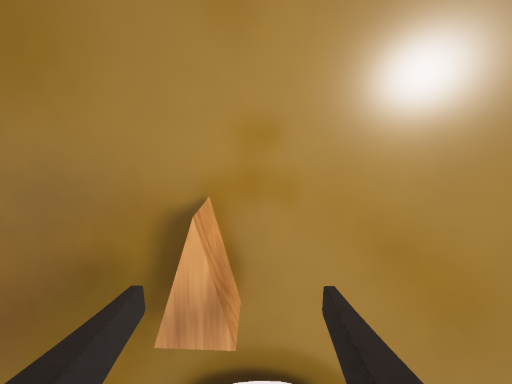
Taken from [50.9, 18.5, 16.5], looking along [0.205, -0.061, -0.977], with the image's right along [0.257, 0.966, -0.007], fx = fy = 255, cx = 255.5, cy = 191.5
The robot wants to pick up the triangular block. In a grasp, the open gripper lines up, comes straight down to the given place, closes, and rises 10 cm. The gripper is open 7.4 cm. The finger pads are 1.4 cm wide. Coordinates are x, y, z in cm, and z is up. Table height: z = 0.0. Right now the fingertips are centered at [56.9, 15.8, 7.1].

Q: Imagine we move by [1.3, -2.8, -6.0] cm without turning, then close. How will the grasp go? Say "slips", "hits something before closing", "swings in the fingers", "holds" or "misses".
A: holds

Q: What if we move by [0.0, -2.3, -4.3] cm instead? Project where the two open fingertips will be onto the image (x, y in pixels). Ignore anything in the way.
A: [138, 261] and [265, 261]

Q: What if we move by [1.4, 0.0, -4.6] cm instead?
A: [185, 271] and [308, 271]
